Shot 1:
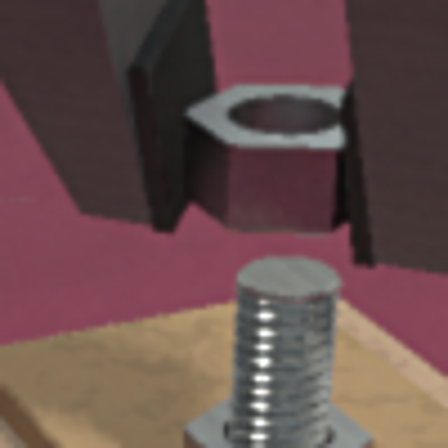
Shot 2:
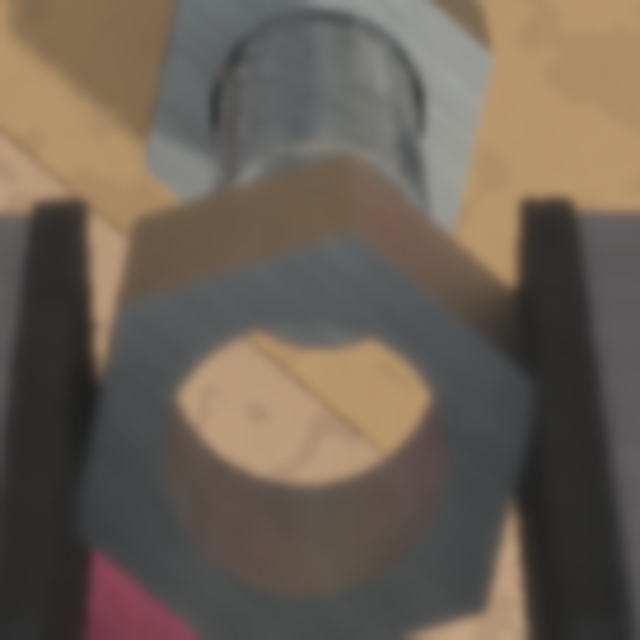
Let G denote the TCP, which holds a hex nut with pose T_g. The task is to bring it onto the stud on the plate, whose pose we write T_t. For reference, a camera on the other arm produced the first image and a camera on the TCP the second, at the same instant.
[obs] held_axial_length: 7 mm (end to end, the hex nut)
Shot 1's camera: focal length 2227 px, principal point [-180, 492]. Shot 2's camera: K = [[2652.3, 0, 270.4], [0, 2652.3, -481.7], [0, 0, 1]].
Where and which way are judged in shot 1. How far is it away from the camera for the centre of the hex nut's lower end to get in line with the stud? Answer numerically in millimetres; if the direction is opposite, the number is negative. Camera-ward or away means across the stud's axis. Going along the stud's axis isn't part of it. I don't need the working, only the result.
0.8
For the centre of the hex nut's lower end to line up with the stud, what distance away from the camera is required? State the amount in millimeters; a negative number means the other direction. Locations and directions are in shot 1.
0.8
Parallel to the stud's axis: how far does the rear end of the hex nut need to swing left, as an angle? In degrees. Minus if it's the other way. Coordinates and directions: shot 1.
0
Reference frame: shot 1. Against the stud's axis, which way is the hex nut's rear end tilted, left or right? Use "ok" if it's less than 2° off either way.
ok
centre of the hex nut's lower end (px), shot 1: [280, 201]
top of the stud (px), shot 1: [288, 275]
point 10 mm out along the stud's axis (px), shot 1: [296, 151]
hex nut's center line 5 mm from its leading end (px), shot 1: [284, 138]
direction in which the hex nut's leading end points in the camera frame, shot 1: [0.04, 0.87, 0.49]
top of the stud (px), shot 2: [321, 249]
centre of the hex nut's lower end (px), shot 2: [304, 359]
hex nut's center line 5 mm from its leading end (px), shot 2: [304, 431]
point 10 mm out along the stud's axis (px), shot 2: [324, 380]
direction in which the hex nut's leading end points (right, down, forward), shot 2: [0.01, -0.14, 0.99]
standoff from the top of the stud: 6.3 mm
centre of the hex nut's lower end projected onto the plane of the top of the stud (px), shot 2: [303, 277]
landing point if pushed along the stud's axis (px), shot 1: [276, 279]
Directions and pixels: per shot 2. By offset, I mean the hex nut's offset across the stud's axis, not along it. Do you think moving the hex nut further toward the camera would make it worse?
No
